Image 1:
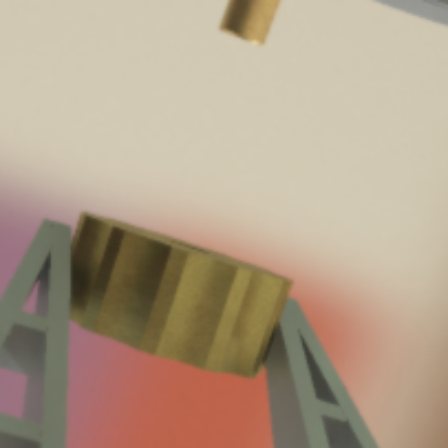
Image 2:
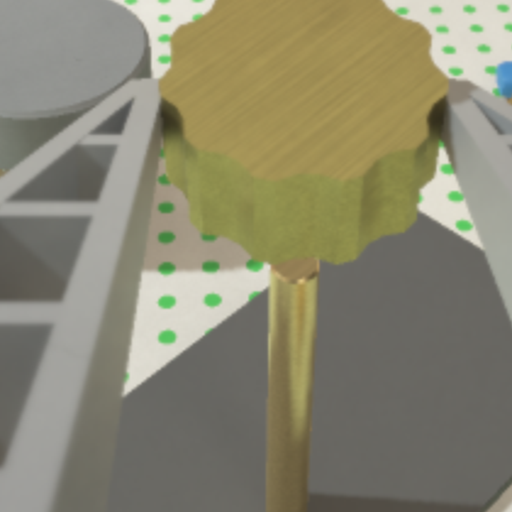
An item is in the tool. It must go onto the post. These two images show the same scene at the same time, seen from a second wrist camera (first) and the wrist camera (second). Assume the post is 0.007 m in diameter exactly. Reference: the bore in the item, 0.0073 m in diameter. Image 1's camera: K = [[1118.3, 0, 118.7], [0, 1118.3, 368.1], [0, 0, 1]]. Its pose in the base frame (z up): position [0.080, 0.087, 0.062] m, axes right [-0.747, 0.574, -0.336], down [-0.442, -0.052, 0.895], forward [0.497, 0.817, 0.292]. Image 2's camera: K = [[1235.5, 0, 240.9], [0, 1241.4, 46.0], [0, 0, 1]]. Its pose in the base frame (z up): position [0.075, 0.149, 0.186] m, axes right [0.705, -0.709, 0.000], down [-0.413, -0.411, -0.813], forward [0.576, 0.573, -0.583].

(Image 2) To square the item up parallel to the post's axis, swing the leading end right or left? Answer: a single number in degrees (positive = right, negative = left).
0
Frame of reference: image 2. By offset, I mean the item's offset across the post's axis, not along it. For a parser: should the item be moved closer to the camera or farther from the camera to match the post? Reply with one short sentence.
It should be moved farther from the camera.
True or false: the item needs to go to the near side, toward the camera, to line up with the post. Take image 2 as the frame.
False
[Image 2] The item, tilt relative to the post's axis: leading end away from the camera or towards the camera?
away
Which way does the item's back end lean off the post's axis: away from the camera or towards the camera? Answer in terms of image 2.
towards
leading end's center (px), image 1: [186, 245]
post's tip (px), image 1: [240, 38]
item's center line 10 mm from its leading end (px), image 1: [164, 312]
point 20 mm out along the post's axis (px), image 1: [191, 170]
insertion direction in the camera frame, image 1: [0.34, -0.90, -0.29]
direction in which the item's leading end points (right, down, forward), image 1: [0.31, -0.94, -0.16]
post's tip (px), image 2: [295, 263]
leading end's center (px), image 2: [299, 156]
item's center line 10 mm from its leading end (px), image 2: [301, 97]
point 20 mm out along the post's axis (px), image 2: [298, 153]
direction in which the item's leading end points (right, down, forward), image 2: [0.01, 0.72, 0.69]
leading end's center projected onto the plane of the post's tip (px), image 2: [293, 323]
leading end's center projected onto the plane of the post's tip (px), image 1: [262, 46]
